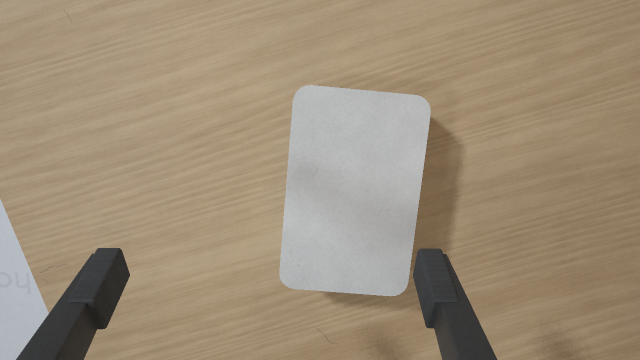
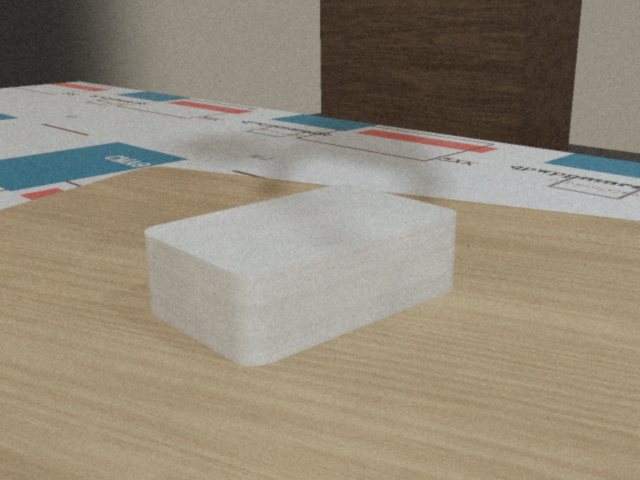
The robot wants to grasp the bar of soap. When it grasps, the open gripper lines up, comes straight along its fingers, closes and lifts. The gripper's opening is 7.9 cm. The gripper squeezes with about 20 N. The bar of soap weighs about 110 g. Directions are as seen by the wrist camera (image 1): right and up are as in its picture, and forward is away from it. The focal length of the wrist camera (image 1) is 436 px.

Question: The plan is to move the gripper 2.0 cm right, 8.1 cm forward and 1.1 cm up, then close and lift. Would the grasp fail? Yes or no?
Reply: No

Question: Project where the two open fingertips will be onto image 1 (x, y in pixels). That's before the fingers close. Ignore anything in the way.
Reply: (249, 205) and (420, 206)

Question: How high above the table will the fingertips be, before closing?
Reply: 1.6 cm

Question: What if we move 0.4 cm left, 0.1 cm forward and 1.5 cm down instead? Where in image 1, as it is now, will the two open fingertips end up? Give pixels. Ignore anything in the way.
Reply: (113, 316) and (399, 316)

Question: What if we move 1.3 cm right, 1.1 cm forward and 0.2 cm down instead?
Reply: (185, 262) and (448, 262)

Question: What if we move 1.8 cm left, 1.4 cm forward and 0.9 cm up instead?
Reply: (90, 223) and (348, 224)
